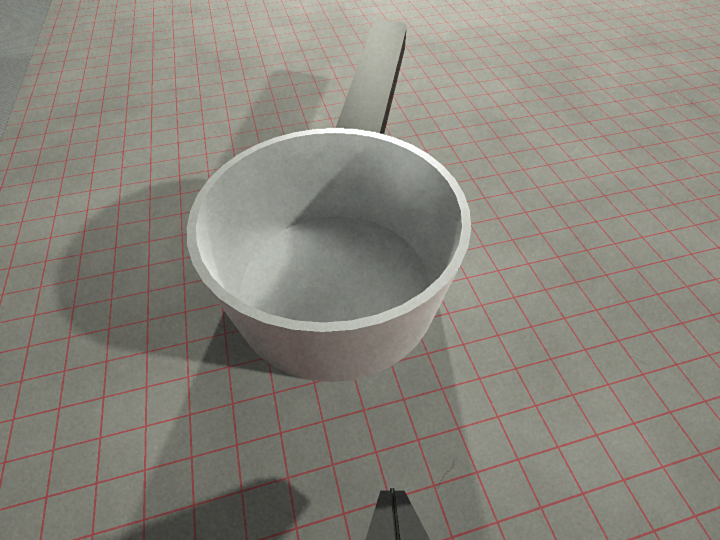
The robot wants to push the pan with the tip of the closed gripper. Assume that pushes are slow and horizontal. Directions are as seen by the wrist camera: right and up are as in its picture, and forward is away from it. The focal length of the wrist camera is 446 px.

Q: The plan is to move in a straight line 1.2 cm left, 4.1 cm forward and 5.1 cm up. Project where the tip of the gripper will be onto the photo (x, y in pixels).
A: (355, 320)

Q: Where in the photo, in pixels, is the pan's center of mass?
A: (338, 242)

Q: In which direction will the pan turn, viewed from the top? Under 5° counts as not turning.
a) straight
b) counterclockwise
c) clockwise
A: a

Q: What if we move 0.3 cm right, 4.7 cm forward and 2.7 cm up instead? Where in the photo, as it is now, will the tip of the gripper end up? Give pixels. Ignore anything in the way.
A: (390, 376)

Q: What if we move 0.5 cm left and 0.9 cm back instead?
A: (378, 515)

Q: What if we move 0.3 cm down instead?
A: (391, 511)
